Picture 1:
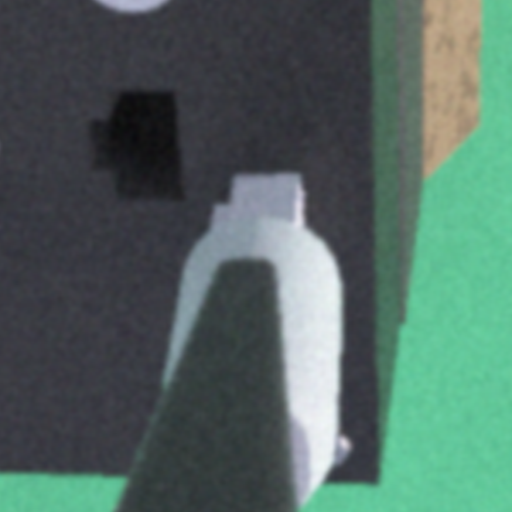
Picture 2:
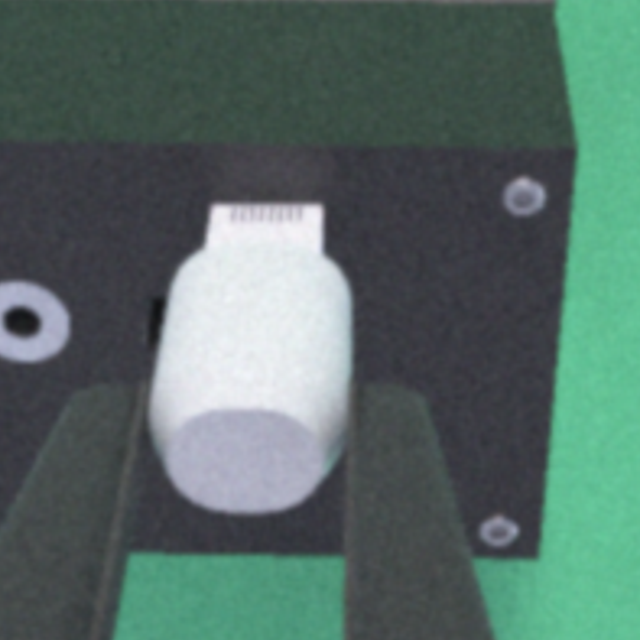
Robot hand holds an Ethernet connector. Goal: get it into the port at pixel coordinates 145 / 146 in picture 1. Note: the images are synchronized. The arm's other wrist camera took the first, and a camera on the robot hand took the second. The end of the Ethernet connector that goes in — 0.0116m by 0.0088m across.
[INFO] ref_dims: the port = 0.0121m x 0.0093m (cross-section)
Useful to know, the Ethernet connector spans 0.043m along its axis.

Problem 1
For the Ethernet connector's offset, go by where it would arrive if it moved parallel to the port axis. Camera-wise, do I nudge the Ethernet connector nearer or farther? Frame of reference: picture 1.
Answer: nearer
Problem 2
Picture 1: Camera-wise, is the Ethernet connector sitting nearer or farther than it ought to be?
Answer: farther
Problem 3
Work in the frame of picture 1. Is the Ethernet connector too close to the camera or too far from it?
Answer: Too far
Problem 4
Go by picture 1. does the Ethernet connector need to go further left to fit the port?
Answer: yes
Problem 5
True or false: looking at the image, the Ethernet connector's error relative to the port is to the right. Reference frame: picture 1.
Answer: True
